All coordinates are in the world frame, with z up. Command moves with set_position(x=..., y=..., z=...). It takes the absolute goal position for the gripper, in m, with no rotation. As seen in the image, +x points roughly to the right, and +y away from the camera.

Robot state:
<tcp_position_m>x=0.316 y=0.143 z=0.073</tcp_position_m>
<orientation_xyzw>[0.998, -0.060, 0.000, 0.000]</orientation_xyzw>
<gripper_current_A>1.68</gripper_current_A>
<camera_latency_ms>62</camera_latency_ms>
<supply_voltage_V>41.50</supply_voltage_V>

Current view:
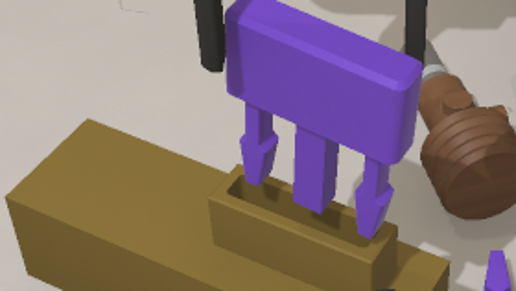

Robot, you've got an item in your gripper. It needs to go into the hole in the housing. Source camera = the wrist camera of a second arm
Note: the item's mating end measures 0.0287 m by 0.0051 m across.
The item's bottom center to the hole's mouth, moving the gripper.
set_position(x=0.314, y=0.145, z=0.069)
